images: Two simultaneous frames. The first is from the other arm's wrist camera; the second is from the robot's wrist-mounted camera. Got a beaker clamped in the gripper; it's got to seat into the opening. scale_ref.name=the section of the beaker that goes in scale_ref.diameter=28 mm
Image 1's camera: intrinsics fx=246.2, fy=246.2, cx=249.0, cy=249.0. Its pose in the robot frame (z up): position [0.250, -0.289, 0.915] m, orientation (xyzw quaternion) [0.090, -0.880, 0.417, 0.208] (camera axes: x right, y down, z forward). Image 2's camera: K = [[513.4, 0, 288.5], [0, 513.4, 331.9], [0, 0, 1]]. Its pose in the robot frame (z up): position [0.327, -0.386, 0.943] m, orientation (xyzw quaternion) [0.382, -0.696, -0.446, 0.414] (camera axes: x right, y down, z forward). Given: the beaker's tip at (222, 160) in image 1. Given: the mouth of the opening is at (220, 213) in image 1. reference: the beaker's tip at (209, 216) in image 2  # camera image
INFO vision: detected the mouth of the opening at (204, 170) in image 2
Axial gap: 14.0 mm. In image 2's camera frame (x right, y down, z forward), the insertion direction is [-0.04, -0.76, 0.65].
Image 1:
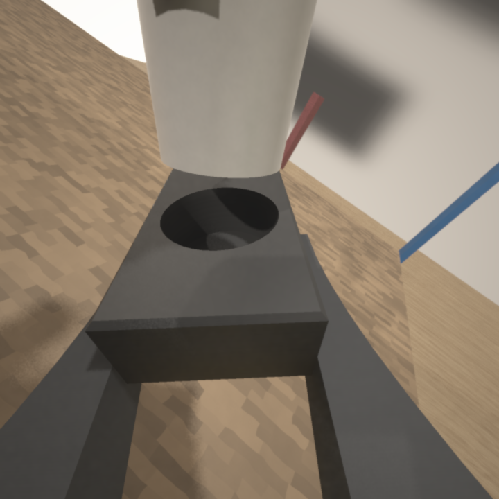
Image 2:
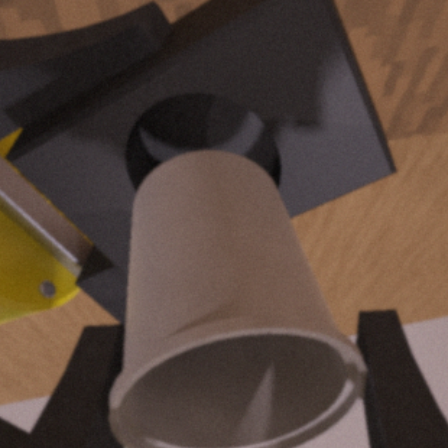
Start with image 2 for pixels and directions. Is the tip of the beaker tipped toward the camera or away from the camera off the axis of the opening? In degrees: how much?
1° toward
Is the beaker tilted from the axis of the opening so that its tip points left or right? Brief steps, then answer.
Tip at (209, 216)
30 mm back along its center line: (231, 337)
If it were straight, that would be at (196, 335)
The difference has a component of 34.9 px right
At about 6.52 px/mm, that's 34.9 / 6.52 = 5.4 mm
Its back end leans asin(5.4 / 30) = 10° that way, so its tip points left
=> left
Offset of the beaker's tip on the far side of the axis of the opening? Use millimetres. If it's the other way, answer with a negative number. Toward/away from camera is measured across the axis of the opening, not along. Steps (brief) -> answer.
Image 2: tip at (209, 216), opening at (204, 170)
Image 1: tip at (222, 160), opening at (220, 213)
Let g be the gap along the axis, d the offset away from image 2's camera, and s the offset to the right in image 2
s ≈ 1.9 mm
In image 2 it looks 8.2 mm out along the axis: 0.53 g + 0.85 d - 0.01 s = 8.2
In image 1 it looks 12.4 mm out along the axis: 0.86 g - 0.37 d + 0.36 s = 12.4
Solving: g = 14.0 mm, d = 0.9 mm
=> 0.9
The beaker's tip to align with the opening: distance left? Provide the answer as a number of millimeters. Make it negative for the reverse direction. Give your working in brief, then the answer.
Tip at (209, 216), opening at (204, 170)
Gap along the axis ≈ 14.0 mm
Pushed straight in, it lands at (213, 175)
Its miss has a component of 9.1 px right
Scale that way ≈ 4.89 px/mm
Offset = 9.1 / 4.89 = 1.9 mm
=> 1.9
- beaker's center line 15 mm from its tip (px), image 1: (225, 86)
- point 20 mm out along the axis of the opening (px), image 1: (211, 135)
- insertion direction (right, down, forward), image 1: [0.02, 0.77, 0.64]
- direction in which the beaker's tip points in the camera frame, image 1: [-0.09, 0.85, 0.52]
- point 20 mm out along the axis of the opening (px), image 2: (197, 230)
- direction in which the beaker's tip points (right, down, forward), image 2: [-0.21, -0.77, 0.60]
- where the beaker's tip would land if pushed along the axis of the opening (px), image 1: (227, 211)
